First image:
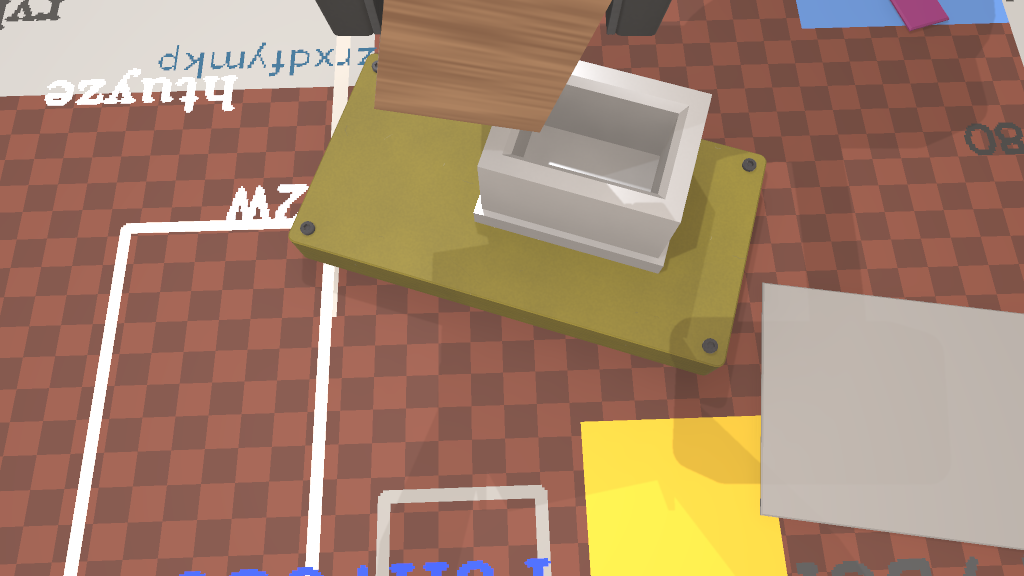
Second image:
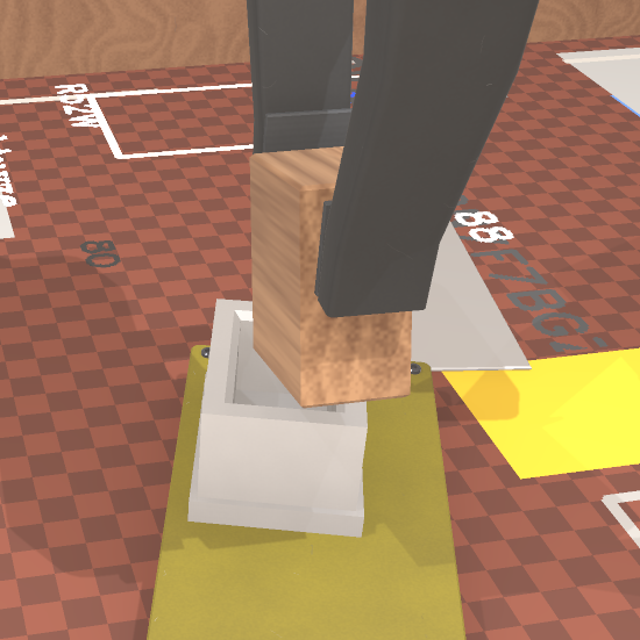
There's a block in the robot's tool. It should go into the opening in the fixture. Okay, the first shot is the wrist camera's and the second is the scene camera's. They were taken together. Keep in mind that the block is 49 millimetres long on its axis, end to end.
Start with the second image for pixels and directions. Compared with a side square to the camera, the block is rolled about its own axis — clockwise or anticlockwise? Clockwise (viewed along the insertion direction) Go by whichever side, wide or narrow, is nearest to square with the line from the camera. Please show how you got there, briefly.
Across its lower end, its midline runs from [279, 378] to [374, 368]
Square to the camera, that would run from [277, 373] to [377, 374]
So it's rolled about 18° anticlockwise
=> anticlockwise
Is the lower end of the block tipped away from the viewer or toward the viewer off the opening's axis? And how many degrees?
13° toward
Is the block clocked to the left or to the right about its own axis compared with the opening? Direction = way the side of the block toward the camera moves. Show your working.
Across its lower end, its midline runs from [279, 378] to [374, 368]
Matched to the opening, that would run from [277, 373] to [377, 373]
So it's rolled about 17° to the right
=> right
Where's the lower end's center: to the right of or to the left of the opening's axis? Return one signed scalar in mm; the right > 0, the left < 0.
10.3
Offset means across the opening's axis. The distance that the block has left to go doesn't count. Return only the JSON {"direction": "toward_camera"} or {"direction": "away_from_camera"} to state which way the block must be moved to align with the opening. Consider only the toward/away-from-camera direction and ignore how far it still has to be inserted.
{"direction": "away_from_camera"}
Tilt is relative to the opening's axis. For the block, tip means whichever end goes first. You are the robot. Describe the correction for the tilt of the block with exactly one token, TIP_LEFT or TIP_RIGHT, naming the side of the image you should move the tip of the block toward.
TIP_LEFT
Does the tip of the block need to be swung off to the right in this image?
No.
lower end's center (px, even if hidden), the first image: [460, 79]
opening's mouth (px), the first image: [597, 129]
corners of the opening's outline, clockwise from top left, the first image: [538, 72], [680, 109], [659, 190], [511, 150]
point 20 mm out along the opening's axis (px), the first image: [607, 84]
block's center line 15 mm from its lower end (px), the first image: [472, 38]
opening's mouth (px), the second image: [286, 358]
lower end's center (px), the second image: [327, 373]
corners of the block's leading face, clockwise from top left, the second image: [257, 352], [348, 343], [404, 397], [303, 408]
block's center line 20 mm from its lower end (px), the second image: [327, 290]
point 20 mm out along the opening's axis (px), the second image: [292, 292]
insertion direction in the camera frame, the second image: [0.00, 0.85, 0.53]
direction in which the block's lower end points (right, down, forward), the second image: [0.05, 0.95, 0.31]
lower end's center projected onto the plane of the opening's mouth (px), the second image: [319, 440]
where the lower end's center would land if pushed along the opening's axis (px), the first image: [465, 123]
